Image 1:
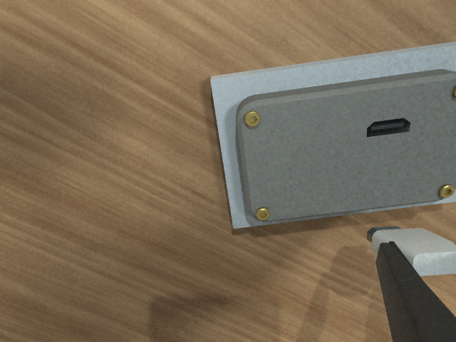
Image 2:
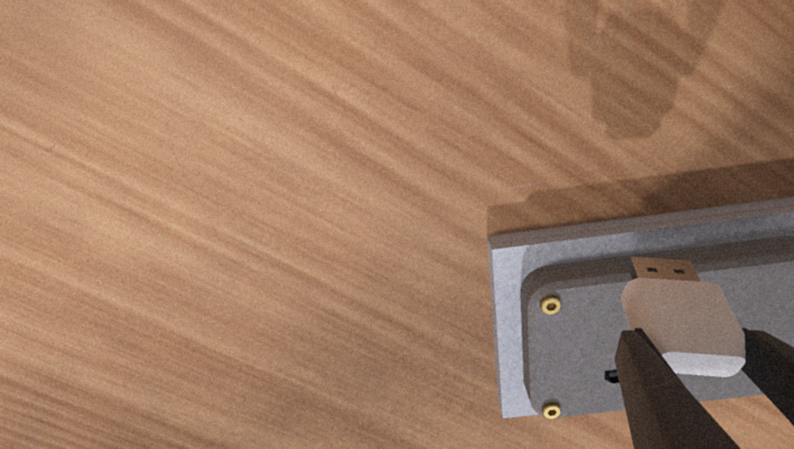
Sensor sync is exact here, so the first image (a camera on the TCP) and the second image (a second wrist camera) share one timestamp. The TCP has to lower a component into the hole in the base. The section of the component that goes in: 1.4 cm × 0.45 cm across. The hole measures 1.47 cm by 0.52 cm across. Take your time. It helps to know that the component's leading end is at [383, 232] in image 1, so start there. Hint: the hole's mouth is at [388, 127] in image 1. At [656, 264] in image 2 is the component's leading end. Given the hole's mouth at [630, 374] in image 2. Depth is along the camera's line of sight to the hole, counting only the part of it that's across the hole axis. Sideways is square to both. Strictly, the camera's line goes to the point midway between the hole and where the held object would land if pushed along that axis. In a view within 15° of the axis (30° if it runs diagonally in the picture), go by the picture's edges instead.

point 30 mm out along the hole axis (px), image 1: [439, 161]
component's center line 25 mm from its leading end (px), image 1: [430, 259]
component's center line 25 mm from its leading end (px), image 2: [693, 350]
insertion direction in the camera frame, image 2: [-0.01, -0.42, 0.91]
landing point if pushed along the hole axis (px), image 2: [646, 253]
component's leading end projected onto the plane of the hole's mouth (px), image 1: [377, 223]

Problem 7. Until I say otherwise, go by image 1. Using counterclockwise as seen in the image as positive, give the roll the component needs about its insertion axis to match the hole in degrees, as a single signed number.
8.3

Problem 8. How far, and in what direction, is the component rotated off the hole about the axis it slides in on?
8.3 degrees clockwise

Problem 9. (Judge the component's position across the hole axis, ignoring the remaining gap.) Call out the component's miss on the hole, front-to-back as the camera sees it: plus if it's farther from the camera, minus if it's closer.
+29.7 mm

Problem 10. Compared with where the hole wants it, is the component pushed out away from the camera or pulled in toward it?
Pushed out

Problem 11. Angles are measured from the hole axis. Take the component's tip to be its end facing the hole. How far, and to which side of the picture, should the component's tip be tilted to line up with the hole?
15.8° to the right

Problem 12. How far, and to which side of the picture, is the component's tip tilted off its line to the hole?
15.8° to the left

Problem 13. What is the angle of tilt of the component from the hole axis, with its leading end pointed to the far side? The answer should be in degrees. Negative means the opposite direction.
6.6

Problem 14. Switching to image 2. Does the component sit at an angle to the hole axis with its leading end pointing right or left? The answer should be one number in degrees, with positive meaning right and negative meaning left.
14.9

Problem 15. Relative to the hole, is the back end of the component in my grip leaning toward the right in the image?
No

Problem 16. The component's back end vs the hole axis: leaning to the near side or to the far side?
far side
